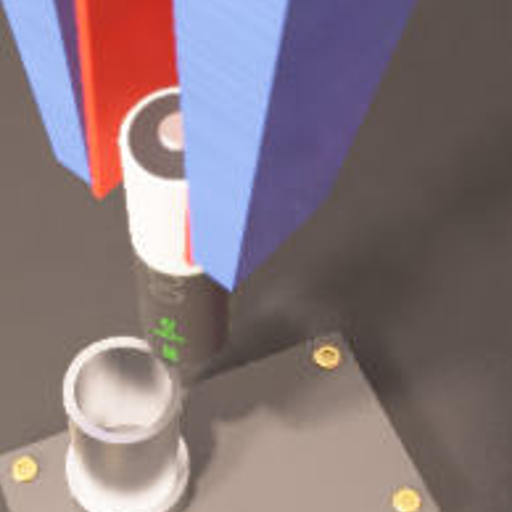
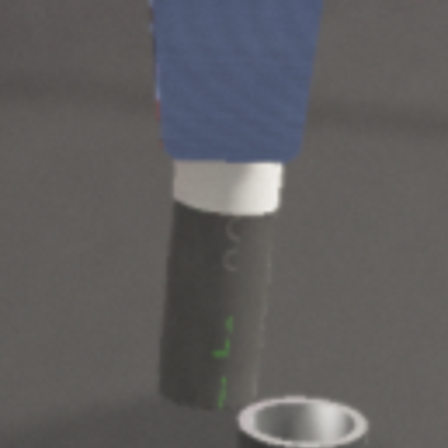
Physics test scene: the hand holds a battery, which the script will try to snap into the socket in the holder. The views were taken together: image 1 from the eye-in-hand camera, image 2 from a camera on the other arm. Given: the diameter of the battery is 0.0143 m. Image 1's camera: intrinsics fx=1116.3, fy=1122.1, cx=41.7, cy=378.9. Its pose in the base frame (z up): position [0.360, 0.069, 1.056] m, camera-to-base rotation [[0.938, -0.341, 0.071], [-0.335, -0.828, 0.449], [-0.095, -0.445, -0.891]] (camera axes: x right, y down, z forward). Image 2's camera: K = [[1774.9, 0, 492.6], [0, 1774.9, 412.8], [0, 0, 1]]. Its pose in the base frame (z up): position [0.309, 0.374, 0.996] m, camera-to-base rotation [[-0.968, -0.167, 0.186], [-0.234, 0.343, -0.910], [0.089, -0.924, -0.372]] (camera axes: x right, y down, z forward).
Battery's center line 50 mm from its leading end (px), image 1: (180, 135)
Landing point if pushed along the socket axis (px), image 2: (205, 418)
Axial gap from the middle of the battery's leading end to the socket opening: 4.0 mm
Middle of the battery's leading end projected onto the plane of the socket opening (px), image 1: (186, 335)
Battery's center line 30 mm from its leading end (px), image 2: (225, 192)

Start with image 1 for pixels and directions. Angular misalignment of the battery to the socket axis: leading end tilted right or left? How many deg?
Right, 2 degrees
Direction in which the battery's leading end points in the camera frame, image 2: [-0.15, 0.92, 0.35]
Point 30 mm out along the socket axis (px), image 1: (115, 291)
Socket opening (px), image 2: (302, 422)
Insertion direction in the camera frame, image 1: [0.09, 0.45, 0.89]
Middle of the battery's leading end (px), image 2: (206, 392)

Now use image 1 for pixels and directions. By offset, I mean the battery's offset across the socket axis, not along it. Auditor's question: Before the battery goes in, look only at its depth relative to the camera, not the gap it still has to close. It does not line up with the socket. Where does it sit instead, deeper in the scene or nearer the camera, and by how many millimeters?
Deeper in the scene, 9.5 mm
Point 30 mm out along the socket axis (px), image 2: (313, 225)

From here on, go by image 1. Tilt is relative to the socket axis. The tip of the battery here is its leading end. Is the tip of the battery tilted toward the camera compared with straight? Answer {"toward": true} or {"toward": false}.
{"toward": false}
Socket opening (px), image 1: (122, 389)
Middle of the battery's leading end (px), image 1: (187, 323)

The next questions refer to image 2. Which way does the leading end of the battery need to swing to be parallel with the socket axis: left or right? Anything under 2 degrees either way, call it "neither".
Right

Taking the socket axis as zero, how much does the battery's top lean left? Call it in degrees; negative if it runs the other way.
-4
